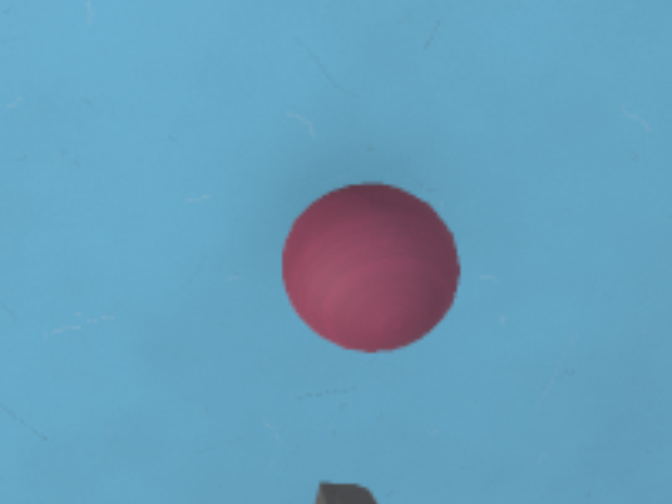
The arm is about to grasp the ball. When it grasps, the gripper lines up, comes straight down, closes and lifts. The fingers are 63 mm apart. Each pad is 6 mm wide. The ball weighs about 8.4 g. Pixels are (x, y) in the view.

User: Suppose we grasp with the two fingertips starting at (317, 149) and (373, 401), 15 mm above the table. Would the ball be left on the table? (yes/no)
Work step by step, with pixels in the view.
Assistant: Way in: clear.
The fingers overlap it by 15 mm from their tips.
Width at the pads: 29 mm
Once gripped, the pads press on it about 10° from head-on.
Weight: about 8.4 g
Center of mass: (368, 267), 4 mm horizontally from the middle of where it's gripped
The pads can hold that.
Answer: no
